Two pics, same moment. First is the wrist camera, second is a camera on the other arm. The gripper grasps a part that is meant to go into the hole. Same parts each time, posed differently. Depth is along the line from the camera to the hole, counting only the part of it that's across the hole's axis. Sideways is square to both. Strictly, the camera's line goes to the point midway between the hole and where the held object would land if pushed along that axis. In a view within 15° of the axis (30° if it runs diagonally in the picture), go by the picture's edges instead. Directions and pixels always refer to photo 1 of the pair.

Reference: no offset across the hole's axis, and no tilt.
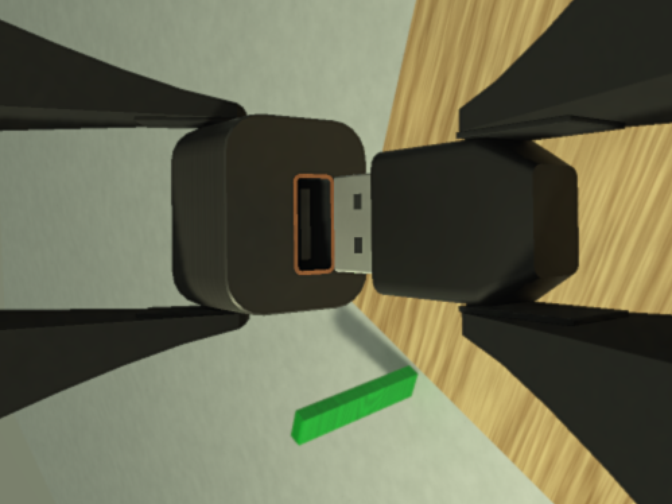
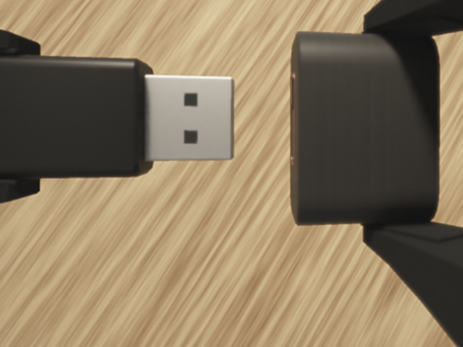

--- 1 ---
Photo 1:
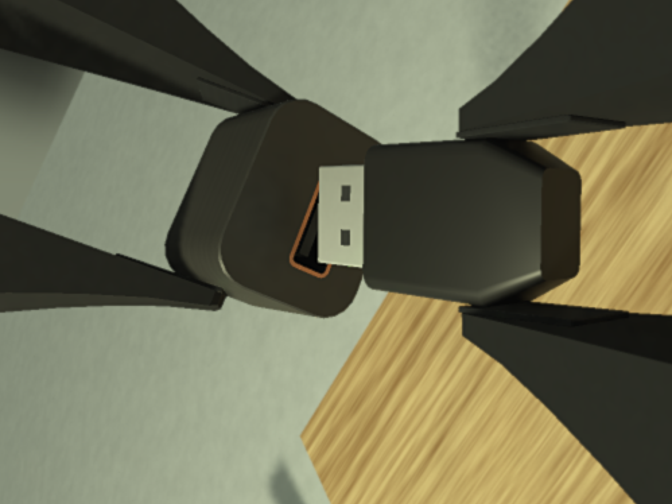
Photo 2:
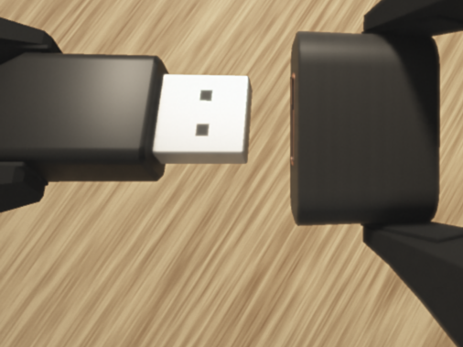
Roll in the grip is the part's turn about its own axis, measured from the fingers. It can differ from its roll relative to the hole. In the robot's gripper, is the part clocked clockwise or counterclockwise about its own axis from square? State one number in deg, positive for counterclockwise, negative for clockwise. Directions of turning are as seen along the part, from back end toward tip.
0.1
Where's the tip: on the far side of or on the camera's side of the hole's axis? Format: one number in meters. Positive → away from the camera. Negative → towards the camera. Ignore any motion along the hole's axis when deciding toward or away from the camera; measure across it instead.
-0.003
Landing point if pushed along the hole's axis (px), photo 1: [307, 215]

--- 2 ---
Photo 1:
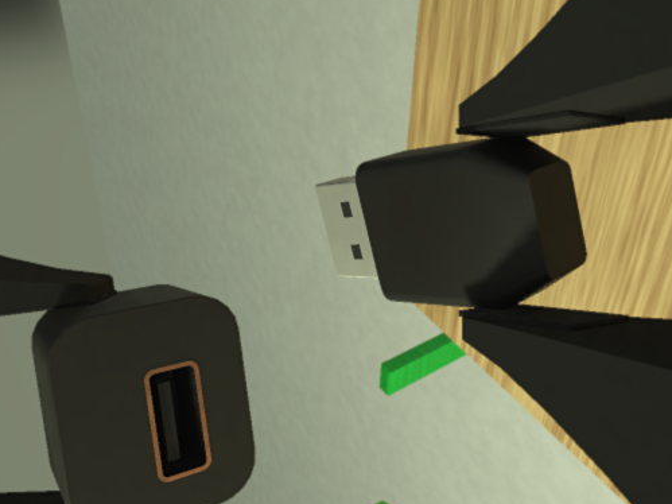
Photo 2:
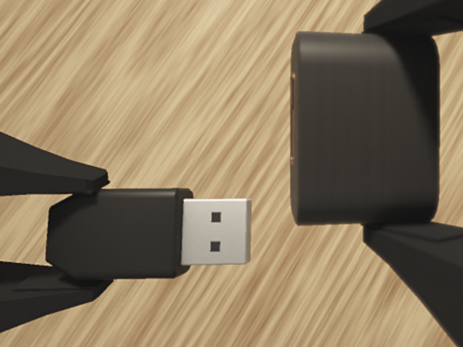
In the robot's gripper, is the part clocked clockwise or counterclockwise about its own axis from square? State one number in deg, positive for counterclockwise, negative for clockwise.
15.0
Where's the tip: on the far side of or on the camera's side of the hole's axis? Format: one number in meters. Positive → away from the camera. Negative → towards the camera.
0.008
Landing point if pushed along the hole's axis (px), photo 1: [317, 226]

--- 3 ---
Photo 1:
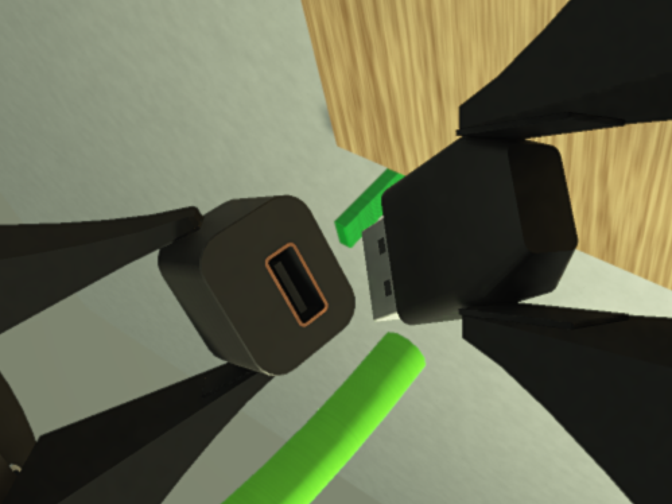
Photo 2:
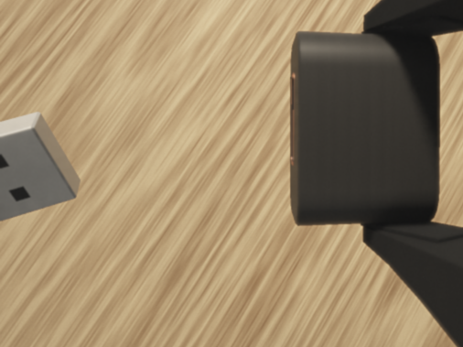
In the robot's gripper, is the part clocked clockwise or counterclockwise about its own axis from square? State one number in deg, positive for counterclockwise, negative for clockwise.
1.2
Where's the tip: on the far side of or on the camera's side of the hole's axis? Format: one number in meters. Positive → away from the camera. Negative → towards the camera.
-0.005
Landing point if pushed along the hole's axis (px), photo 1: [272, 266]
